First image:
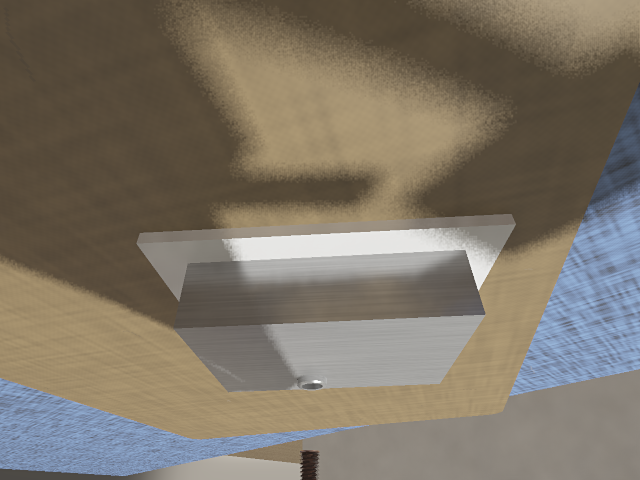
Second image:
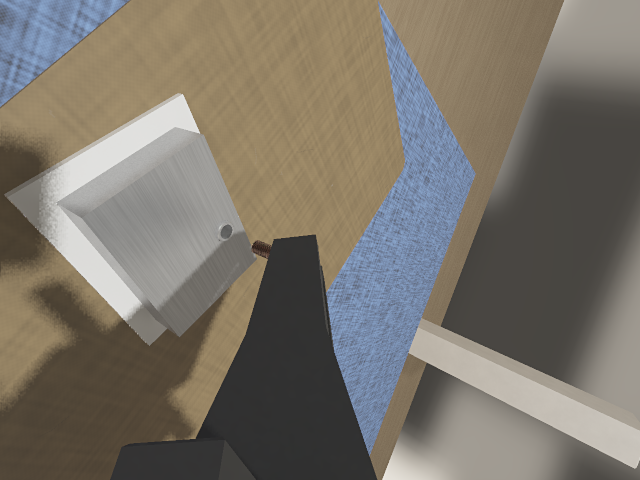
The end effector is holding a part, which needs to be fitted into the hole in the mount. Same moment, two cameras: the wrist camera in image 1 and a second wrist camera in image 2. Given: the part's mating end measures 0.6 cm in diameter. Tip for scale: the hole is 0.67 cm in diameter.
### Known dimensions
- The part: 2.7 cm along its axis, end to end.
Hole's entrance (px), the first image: (312, 386)
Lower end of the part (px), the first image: (309, 450)
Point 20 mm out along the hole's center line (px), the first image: (313, 458)
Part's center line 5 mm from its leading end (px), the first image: (309, 471)
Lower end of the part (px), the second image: (255, 246)
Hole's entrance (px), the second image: (226, 231)
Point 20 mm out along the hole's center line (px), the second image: (258, 246)
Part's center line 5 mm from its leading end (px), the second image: (264, 250)
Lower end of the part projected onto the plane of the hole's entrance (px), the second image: (227, 233)
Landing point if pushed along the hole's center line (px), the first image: (309, 386)
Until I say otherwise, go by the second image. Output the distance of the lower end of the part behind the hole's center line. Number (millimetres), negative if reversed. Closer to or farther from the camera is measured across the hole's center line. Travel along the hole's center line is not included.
+0.7
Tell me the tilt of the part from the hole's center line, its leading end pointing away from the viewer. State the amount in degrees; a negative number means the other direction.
-3
